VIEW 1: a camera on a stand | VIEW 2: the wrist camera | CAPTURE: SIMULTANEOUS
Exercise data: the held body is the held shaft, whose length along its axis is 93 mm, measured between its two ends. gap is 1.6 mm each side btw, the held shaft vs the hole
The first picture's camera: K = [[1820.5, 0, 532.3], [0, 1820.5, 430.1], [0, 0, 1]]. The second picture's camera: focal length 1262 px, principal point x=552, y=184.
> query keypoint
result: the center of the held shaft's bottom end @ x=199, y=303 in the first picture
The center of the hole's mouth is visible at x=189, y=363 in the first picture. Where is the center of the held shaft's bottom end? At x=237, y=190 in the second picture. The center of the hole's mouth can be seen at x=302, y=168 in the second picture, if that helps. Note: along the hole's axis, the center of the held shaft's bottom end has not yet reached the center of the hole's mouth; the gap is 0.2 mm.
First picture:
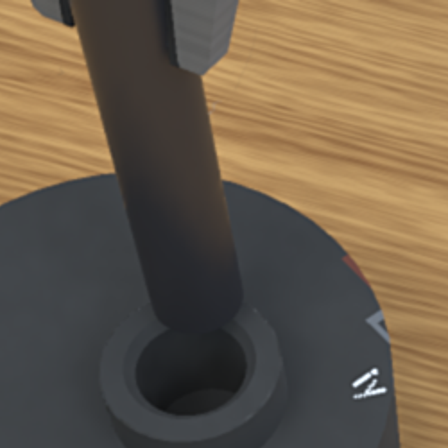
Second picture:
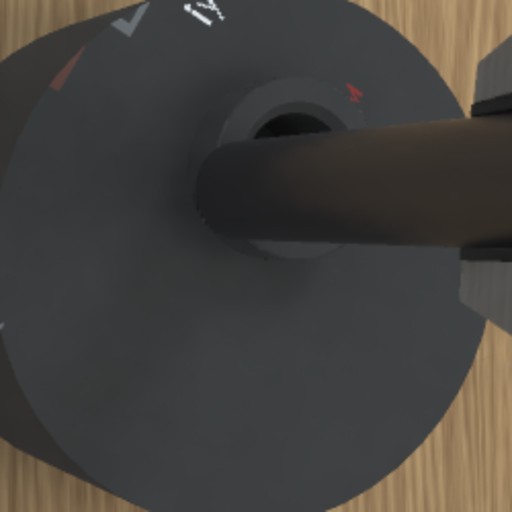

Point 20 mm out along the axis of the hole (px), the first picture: x=171, y=295
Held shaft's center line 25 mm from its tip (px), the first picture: x=178, y=214
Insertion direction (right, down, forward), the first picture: [-0.01, 0.53, 0.85]
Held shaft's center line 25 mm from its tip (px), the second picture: x=309, y=188
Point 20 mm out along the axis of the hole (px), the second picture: x=362, y=165
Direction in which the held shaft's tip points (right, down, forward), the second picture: [-0.63, 0.02, 0.77]
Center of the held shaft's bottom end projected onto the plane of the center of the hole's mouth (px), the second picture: x=236, y=190
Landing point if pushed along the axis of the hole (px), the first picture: x=199, y=303
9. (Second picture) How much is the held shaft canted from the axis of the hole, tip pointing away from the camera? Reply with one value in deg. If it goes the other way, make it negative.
0
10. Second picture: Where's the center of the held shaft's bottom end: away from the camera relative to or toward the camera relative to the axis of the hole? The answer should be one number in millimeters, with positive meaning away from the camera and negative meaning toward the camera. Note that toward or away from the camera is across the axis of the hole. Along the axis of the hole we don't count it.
-12.4
